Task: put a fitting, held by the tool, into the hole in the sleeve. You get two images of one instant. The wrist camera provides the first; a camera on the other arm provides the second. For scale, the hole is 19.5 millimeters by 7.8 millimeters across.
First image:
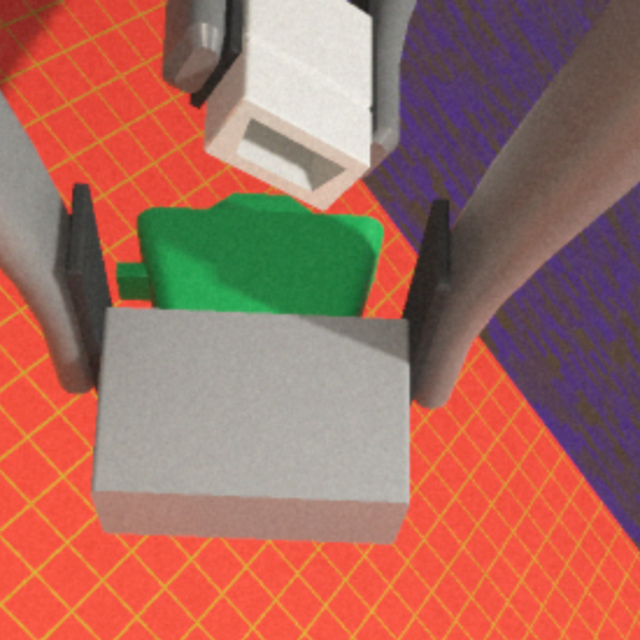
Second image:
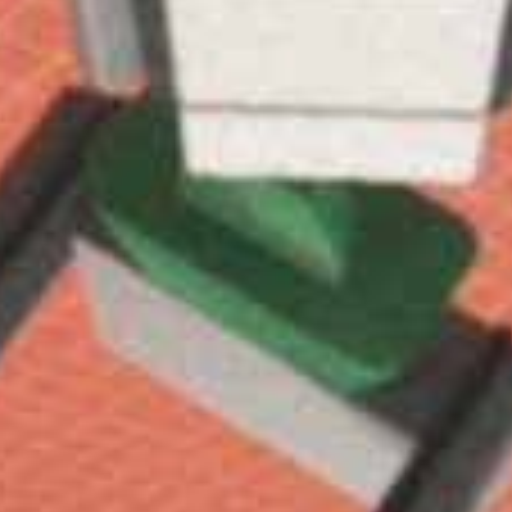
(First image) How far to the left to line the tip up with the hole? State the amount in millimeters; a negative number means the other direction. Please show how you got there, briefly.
Tip at [261, 201], hole at [287, 159]
Gap along the axis ≈ 10.6 mm
Pushed straight in, it lands at [263, 146]
Its miss has a component of 24.7 px to the left
Scale that way ≈ 6.0 px/mm
Offset = 24.7 / 6.0 = 4.1 mm
=> -4.1

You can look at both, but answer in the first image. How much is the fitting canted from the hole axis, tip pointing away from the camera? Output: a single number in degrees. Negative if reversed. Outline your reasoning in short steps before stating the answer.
If it were straight, the fitting would be seen about 50° from end-on
It's seen about 50° from end-on
Its tail end leans 50 - 50 = 0°
=> 0

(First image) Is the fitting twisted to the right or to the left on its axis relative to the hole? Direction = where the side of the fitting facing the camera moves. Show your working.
Across its tip, its midline runs from [234, 200] to [287, 202]
Matched to the hole, that would run from [238, 190] to [283, 211]
So it's rolled about 31° to the left
=> Left

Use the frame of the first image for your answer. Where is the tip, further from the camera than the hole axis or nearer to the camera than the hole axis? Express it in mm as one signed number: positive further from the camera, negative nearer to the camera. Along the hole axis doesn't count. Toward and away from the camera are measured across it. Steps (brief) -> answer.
The first image: tip at [261, 201], hole at [287, 159]
The second image: tip at [279, 164], hole at [332, 108]
Let g be the gap along the axis, d the offset away from the first image's camera, and s the offset to the right in the first image
s ≈ -4.1 mm
In the first image it looks 6.1 mm out along the axis: 0.74 g + 0.67 d + 0.01 s = 6.1
In the second image it looks 5.2 mm out along the axis: 0.49 g - 0.74 d + 0.46 s = 5.2
Solving: g = 10.6 mm, d = -2.6 mm
=> -2.6

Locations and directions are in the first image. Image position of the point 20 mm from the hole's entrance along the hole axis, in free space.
[284, 262]

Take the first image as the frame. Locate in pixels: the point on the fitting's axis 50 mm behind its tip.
[250, 484]

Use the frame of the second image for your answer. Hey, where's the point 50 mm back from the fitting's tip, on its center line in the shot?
[285, 364]

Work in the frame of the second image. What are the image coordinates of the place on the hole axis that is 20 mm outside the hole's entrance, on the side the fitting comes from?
[329, 211]

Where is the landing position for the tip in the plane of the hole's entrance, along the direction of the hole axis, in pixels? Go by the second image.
[277, 106]
